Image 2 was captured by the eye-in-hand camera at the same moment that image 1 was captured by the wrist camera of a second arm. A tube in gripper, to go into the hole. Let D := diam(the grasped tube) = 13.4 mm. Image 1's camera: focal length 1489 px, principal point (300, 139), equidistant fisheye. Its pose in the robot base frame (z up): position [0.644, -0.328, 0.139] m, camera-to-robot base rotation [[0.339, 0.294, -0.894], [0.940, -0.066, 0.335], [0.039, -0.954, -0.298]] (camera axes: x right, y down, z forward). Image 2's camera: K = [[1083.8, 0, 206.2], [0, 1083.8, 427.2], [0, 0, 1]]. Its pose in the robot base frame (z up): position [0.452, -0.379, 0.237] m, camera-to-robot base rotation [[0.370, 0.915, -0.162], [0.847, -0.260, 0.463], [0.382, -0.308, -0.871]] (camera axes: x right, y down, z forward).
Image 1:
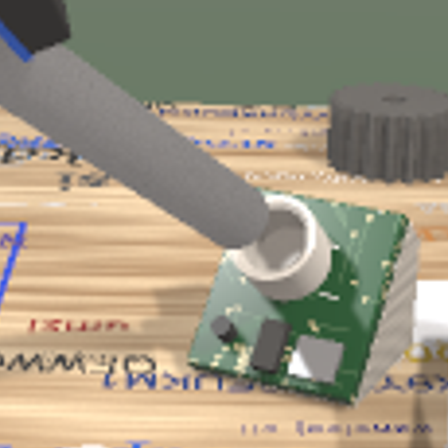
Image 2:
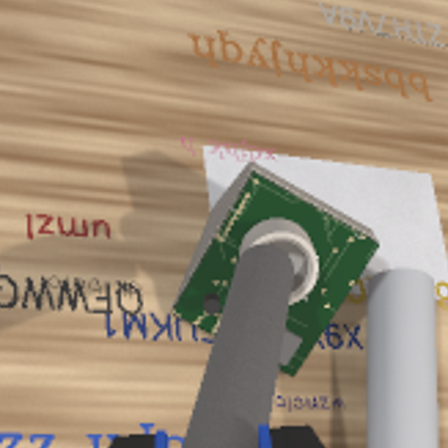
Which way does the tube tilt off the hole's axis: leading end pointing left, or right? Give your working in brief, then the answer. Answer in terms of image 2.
Leading end at (265, 271)
50 mm back along its center line: (243, 364)
If it were straight, that would be at (281, 352)
The difference has a component of 40.1 px left
At about 5.31 px/mm, that's 40.1 / 5.31 = 7.6 mm
Its tail end leans asin(7.6 / 50) = 9° that way, so its leading end points right
Answer: right
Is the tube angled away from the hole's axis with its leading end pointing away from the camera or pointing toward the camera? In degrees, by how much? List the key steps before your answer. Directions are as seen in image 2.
Leading end at (265, 271)
50 mm back along its center line: (243, 364)
If it were straight, that would be at (281, 352)
The difference has a component of 3.6 px away from the camera
At about 4.91 px/mm, that's 3.6 / 4.91 = 0.7 mm
Its tail end leans asin(0.7 / 50) = 1° that way, so its leading end points toward the camera
Answer: toward, 1°
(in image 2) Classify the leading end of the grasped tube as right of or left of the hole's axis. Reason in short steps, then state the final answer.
Leading end at (265, 271), hole at (279, 269)
Gap along the axis ≈ 8.5 mm
Pushed straight in, it lands at (262, 260)
Its miss has a component of 14.6 px left
Scale that way ≈ 4.24 px/mm
Offset = 14.6 / 4.24 = 3.4 mm
Answer: left
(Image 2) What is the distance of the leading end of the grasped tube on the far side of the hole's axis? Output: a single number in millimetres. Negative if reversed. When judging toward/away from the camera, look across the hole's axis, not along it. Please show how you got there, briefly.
Image 2: leading end at (265, 271), hole at (279, 269)
Image 1: leading end at (237, 217), hole at (272, 237)
Let g be the gap along the axis, d the offset away from image 2's camera, and s the offset to the right in image 2
s ≈ -3.5 mm
In image 2 it looks -0.5 mm out along the axis: 0.31 g + 0.95 d + 0.02 s = -0.5
In image 1 it looks 7.3 mm out along the axis: 0.47 g - 0.87 d - 0.14 s = 7.3
Solving: g = 8.5 mm, d = -3.2 mm
Answer: -3.2
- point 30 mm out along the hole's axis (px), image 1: (224, 175)
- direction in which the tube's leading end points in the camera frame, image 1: [0.40, 0.34, 0.85]
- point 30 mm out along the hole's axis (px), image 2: (290, 312)
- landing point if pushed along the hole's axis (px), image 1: (250, 233)
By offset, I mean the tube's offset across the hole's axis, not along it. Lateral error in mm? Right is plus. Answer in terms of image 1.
-4.5 mm
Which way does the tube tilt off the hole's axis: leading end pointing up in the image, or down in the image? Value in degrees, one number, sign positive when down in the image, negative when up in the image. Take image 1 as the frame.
-5
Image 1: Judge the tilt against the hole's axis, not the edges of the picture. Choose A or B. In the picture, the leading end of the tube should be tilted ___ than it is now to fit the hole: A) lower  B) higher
A
